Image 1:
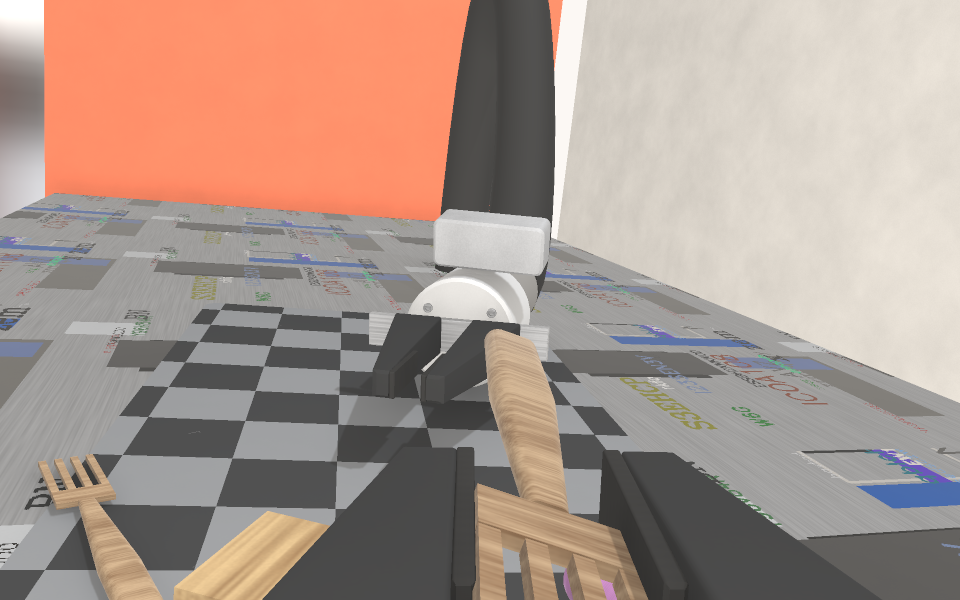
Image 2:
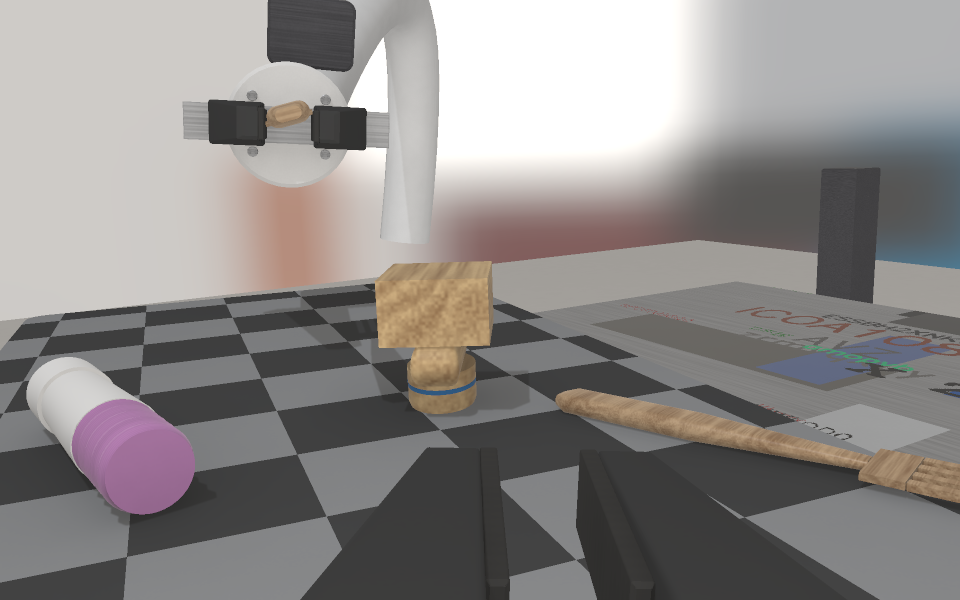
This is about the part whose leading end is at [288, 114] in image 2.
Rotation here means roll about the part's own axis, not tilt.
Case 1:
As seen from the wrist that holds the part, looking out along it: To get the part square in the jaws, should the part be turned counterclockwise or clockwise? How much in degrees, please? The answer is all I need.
counterclockwise, 18°

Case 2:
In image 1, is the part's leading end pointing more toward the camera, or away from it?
away

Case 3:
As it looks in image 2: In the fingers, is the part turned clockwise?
no
